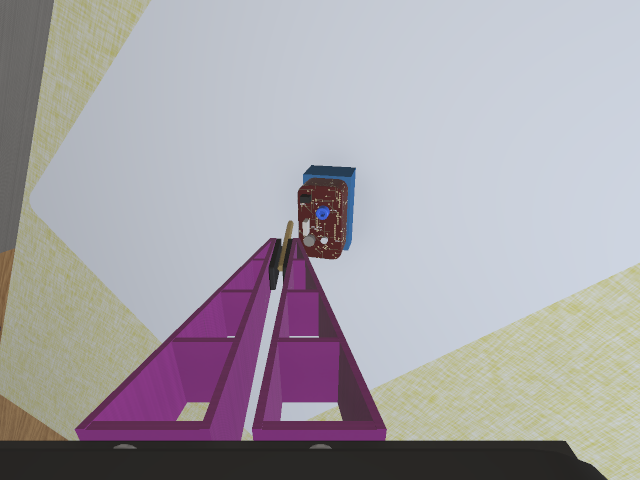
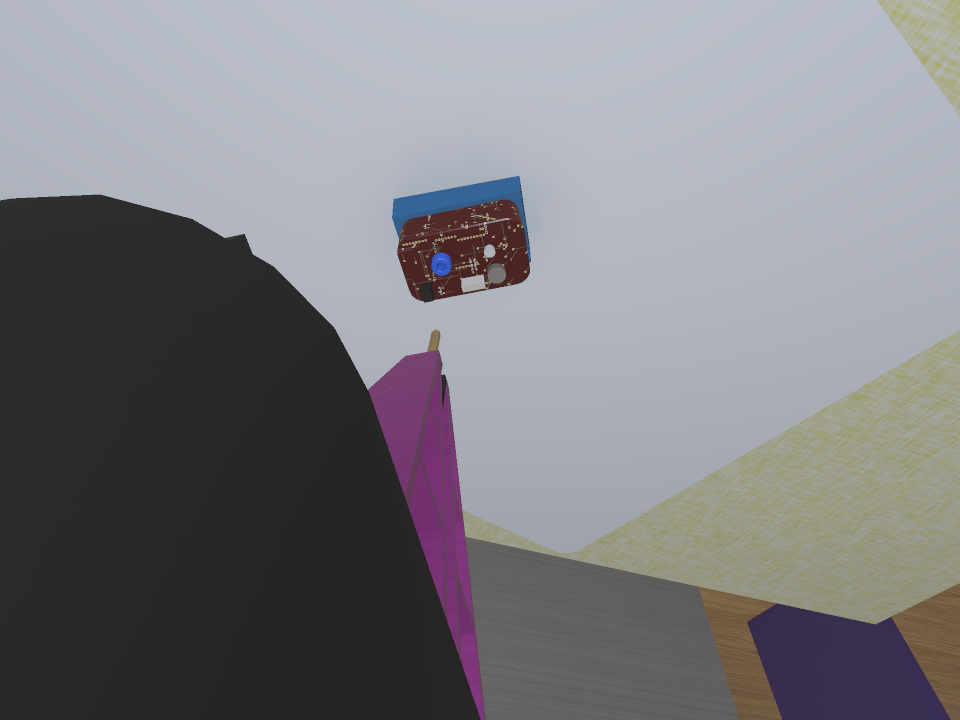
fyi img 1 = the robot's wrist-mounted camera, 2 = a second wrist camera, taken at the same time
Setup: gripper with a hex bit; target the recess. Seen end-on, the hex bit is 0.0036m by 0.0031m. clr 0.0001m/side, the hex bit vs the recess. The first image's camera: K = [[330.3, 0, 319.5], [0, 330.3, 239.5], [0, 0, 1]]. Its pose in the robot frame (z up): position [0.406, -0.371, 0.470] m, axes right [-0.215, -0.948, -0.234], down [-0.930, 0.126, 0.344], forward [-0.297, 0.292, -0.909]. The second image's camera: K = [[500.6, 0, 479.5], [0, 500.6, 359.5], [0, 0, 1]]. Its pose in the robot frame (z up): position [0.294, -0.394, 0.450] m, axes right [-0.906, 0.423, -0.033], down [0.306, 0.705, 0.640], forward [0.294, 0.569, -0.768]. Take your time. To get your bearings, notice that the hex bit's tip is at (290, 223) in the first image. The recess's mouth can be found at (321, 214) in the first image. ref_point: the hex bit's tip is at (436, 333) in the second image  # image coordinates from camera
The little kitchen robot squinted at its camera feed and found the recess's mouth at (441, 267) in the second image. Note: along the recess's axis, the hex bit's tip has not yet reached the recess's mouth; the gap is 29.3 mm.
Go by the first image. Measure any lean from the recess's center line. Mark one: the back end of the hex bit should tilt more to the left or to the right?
left
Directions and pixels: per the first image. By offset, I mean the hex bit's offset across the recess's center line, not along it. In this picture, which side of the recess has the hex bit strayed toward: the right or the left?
It has strayed toward the left.
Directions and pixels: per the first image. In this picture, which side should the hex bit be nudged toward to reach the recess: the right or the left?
It should be nudged toward the right.
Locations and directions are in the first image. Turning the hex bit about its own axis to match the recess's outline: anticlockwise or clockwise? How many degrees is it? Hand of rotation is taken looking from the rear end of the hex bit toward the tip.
Hard to tell from this view: probably between 17.0 degrees clockwise and 13.0 degrees anticlockwise. A closer look or another angle would help.
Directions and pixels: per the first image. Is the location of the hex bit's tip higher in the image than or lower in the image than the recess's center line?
Higher
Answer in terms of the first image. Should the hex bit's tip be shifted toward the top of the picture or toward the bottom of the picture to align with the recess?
Down
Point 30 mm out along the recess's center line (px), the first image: (309, 232)
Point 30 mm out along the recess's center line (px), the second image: (439, 307)
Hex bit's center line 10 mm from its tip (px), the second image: (434, 344)
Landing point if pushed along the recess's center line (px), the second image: (438, 293)
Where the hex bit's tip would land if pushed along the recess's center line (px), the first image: (304, 206)
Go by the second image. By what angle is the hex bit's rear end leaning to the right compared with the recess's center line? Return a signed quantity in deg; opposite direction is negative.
-3.4
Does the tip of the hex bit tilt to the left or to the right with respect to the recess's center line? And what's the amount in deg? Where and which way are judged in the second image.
3.4 degrees right
